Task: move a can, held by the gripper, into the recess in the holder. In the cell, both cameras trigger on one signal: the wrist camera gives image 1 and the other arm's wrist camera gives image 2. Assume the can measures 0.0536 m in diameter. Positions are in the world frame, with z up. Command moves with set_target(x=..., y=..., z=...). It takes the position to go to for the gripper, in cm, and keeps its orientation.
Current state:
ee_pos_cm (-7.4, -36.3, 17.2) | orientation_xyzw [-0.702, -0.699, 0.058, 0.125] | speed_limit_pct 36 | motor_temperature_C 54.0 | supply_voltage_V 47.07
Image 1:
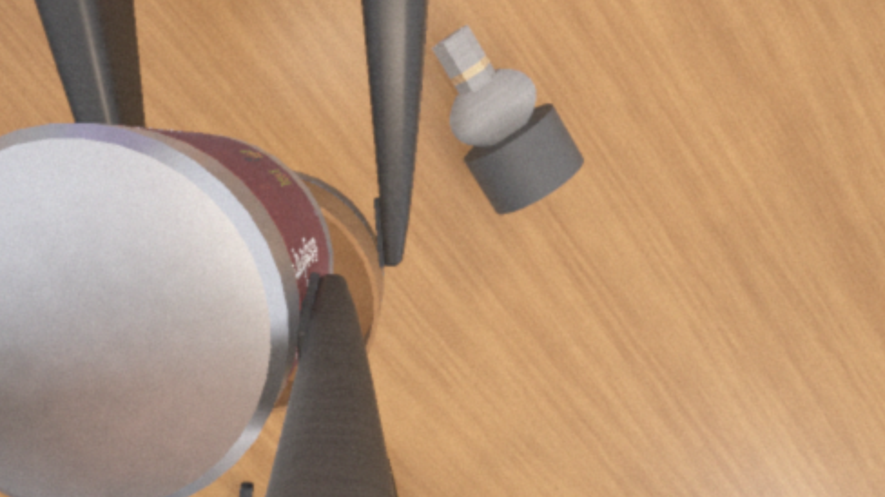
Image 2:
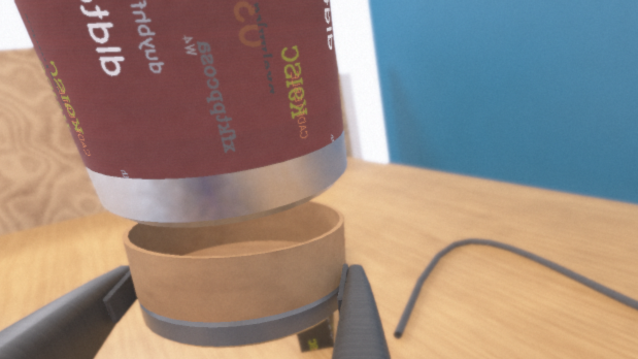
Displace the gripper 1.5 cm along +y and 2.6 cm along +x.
set_target(x=-4.8, y=-34.8, z=17.2)
